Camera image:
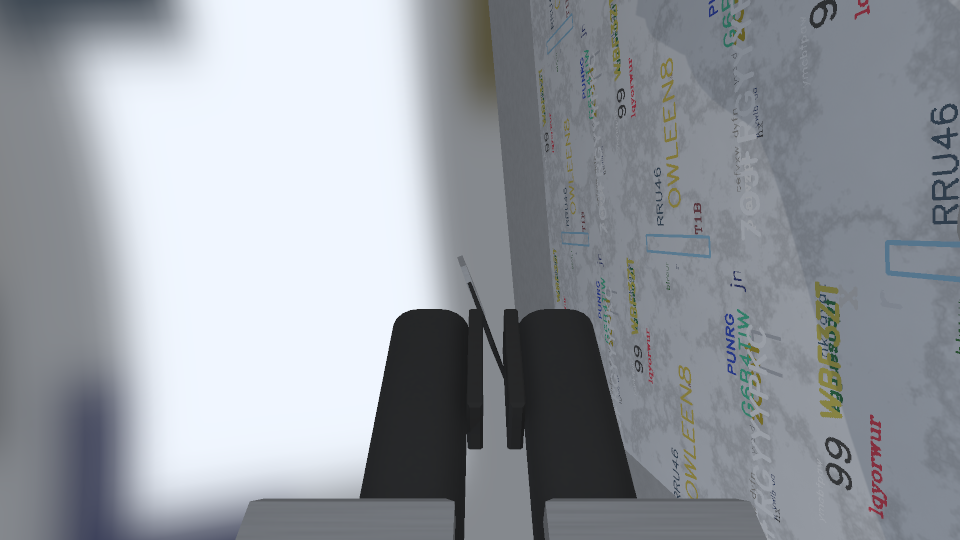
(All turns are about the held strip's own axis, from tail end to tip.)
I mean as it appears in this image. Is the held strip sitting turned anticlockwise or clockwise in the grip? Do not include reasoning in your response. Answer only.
anticlockwise
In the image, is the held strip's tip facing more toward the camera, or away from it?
away
